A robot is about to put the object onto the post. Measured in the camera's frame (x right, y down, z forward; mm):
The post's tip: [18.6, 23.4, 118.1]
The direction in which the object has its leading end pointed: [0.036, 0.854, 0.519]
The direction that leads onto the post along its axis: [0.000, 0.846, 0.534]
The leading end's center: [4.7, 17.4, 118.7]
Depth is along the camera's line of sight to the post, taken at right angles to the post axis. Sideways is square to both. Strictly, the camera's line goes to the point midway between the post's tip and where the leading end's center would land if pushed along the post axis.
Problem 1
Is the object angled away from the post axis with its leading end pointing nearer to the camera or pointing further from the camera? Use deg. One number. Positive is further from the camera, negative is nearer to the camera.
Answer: -1
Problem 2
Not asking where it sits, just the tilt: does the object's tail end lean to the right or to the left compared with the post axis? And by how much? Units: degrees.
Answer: 2° left
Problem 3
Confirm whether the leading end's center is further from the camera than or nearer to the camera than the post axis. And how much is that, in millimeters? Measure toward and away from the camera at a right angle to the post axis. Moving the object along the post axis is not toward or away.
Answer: 2 mm further
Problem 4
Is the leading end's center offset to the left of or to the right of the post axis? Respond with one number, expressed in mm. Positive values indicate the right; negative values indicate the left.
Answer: -14
